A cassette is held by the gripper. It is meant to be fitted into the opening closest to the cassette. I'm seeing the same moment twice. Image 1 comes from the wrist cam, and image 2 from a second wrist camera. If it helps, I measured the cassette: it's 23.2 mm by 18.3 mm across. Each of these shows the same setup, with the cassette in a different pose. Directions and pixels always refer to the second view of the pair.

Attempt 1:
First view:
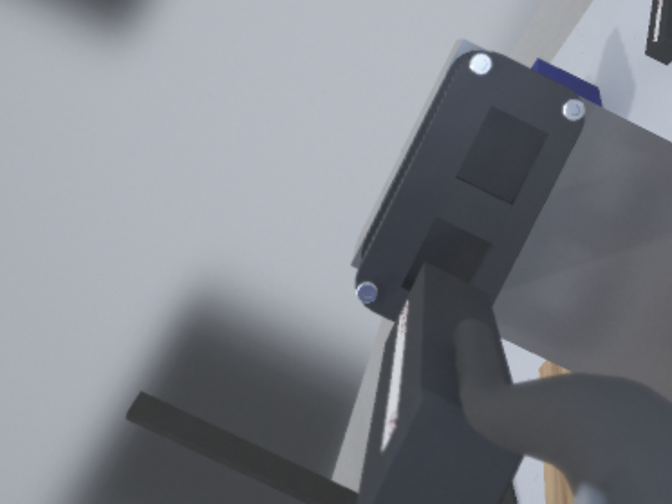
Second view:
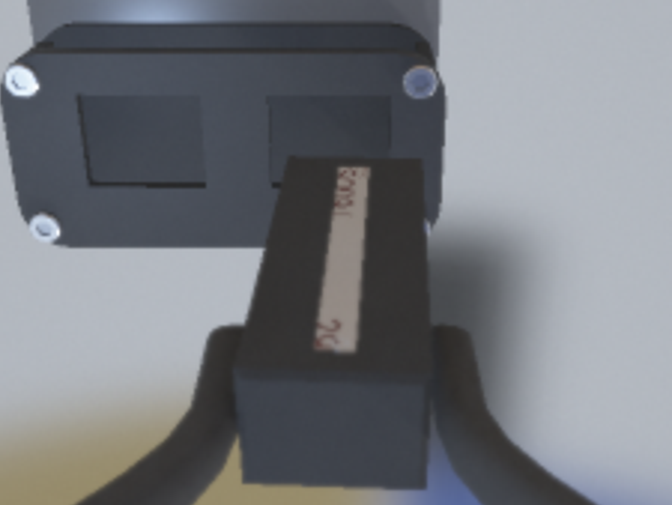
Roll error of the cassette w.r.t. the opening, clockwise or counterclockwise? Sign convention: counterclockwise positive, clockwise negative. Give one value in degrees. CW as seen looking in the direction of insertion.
0.0
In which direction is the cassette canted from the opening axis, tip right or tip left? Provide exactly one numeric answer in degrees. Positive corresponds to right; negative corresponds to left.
+2.8
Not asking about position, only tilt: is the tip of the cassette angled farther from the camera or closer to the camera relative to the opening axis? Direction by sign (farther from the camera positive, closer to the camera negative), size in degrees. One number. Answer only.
-3.9
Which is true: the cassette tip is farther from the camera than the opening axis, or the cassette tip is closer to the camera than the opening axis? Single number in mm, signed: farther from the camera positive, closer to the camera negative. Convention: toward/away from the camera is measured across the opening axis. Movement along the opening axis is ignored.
+2.3
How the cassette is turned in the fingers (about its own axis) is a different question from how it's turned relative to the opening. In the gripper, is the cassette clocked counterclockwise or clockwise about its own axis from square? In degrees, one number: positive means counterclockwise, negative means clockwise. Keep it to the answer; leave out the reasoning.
+0.1
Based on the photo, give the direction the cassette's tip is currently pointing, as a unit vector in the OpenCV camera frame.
[0.05, -0.51, 0.86]

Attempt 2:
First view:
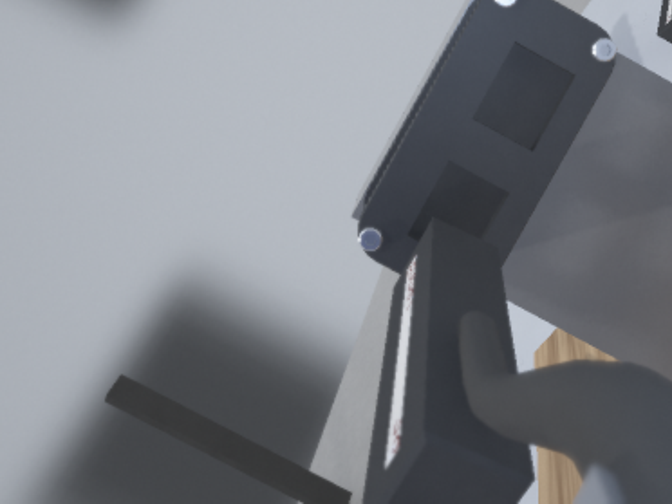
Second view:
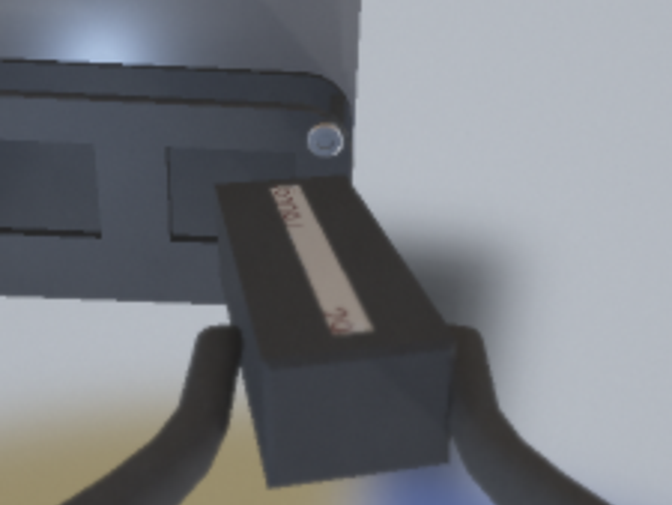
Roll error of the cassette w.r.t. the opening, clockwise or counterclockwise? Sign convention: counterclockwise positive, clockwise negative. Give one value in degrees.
+2.5
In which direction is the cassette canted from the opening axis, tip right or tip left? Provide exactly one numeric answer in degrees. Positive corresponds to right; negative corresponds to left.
-11.7
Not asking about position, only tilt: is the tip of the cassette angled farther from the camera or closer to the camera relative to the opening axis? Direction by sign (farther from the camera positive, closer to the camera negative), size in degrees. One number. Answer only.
+4.6
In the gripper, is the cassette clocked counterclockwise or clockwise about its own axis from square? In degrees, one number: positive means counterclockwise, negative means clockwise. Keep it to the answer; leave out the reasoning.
+0.2
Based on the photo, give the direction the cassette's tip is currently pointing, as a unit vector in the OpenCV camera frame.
[-0.22, -0.41, 0.88]

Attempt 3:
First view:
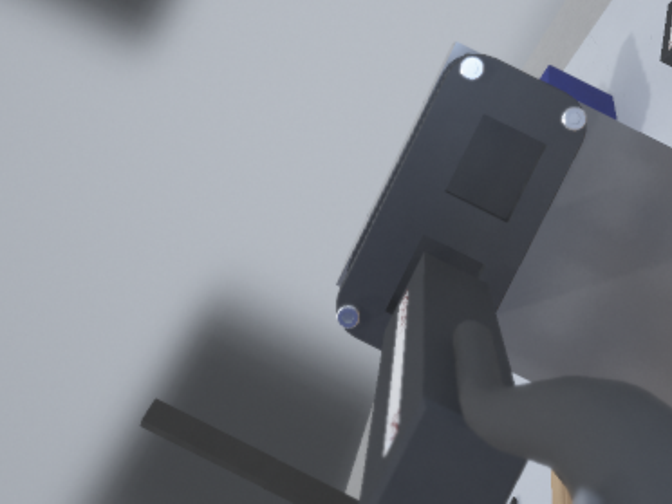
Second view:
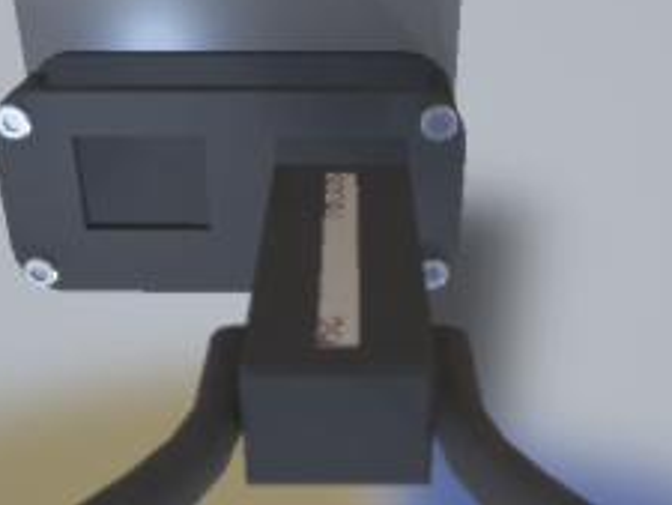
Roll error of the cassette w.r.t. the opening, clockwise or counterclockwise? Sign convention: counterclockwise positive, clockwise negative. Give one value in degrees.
0.0
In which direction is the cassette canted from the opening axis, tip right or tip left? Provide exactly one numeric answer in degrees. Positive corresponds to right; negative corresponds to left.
0.0
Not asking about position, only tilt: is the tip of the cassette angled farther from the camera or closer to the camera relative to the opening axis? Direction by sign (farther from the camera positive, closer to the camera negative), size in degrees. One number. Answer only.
0.0
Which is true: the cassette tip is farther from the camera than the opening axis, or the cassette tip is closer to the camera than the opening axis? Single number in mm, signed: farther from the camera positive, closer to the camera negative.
0.0
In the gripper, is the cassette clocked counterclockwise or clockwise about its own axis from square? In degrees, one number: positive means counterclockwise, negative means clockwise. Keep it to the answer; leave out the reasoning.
0.0
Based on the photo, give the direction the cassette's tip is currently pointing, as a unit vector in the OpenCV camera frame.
[0.00, -0.48, 0.88]
